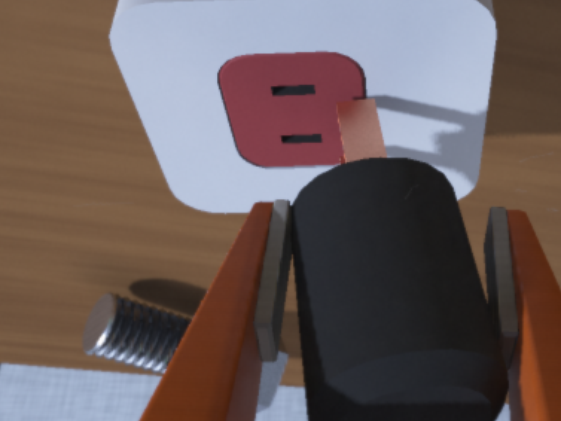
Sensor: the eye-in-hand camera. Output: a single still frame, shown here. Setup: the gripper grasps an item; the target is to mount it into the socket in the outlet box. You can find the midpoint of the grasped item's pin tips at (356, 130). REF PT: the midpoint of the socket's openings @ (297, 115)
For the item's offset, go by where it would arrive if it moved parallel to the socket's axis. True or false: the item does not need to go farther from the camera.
True

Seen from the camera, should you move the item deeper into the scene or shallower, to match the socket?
Shallower

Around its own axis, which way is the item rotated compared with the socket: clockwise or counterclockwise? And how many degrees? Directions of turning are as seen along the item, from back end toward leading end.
2 deg clockwise

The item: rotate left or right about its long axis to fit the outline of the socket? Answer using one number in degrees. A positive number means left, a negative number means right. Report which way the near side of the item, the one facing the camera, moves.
2

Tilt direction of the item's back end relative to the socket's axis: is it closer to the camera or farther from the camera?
Closer

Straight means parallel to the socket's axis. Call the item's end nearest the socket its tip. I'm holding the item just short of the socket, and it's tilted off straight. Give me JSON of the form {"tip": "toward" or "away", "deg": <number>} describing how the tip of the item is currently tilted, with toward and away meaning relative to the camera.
{"tip": "away", "deg": 7}

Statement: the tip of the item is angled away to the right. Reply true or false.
false
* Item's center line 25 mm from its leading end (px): (377, 244)
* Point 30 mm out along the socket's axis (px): (289, 269)
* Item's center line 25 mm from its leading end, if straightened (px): (357, 257)
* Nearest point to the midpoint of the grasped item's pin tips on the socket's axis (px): (296, 126)
